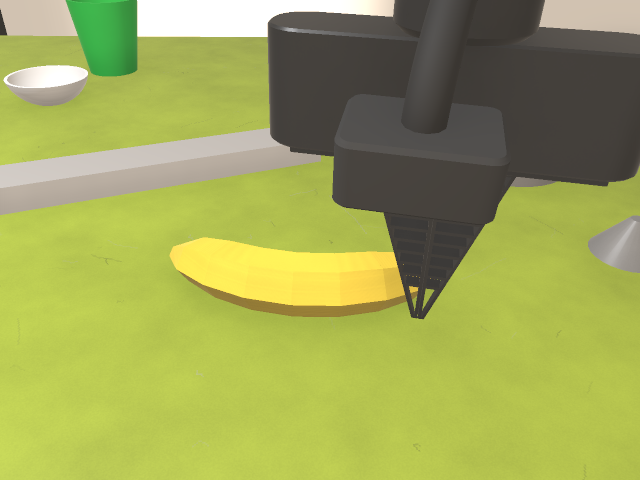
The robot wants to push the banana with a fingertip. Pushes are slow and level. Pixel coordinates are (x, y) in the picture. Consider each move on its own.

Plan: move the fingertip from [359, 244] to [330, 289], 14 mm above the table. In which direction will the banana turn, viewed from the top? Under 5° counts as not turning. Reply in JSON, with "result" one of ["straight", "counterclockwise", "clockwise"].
{"result": "clockwise"}

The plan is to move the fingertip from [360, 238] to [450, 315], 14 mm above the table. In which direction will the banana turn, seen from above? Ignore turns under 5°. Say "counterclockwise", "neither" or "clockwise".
clockwise

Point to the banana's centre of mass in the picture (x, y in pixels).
[297, 277]
